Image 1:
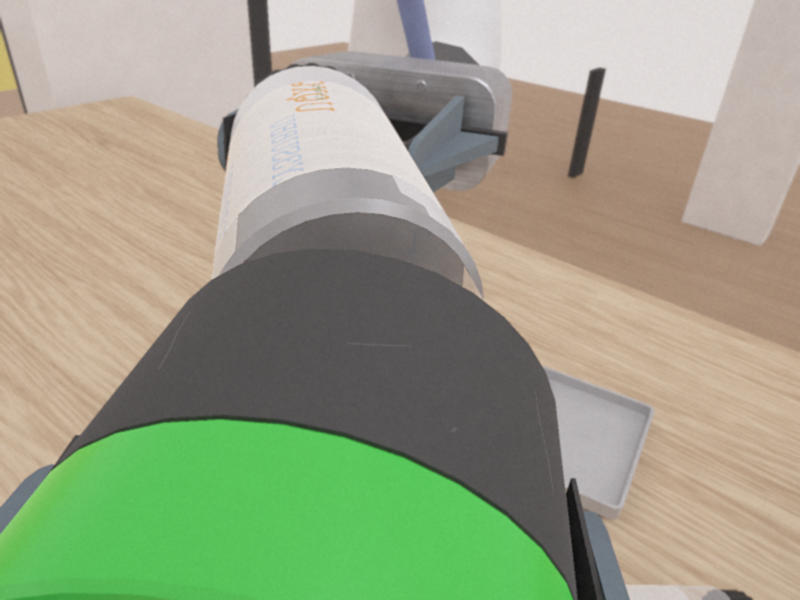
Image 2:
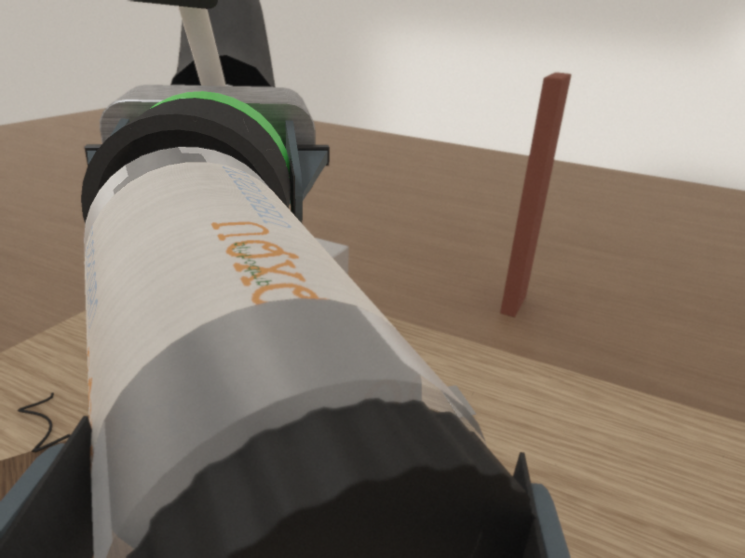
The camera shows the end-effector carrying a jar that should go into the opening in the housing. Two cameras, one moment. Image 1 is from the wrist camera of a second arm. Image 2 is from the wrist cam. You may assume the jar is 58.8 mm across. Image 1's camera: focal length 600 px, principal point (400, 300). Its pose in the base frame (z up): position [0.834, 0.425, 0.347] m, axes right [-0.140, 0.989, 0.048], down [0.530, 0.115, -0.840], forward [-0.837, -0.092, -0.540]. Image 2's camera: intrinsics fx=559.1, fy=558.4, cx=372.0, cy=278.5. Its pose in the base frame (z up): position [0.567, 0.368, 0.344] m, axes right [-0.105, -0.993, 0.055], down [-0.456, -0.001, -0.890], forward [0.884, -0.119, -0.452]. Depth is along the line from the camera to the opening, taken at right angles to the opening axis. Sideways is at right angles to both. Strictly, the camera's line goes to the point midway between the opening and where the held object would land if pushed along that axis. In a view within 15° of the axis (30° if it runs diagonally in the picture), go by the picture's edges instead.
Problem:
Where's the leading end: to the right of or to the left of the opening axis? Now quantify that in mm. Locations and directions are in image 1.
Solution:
left, 5.4 mm

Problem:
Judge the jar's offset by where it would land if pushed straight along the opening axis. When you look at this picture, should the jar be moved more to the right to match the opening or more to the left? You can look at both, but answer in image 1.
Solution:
right

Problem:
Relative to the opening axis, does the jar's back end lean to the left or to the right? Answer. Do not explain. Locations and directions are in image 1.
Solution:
left

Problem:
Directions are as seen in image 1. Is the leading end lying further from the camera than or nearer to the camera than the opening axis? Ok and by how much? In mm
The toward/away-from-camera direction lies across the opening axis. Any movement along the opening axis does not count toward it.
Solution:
nearer, 0.4 mm

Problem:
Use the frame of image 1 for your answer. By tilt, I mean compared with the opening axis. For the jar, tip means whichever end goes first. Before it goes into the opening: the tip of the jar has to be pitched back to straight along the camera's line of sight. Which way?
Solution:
Away from the lens

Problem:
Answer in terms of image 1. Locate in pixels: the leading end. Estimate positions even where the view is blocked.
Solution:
(352, 332)

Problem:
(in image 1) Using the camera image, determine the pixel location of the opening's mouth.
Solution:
(352, 425)

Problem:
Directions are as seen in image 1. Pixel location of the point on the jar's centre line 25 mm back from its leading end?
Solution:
(339, 273)

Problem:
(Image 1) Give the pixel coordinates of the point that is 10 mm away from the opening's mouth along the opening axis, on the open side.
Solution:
(363, 387)

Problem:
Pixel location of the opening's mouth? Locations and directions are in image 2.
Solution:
(187, 216)

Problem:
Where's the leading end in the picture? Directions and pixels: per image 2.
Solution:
(189, 238)

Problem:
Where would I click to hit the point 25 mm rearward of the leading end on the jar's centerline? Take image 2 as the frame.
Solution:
(203, 272)

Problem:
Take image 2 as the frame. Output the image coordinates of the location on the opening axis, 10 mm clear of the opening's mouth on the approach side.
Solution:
(181, 226)

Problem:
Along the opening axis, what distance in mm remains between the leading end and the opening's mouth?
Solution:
24.6 mm

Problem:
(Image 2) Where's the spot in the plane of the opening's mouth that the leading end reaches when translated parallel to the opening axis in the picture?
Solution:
(202, 212)

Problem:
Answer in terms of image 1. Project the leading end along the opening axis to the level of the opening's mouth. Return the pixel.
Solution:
(323, 414)
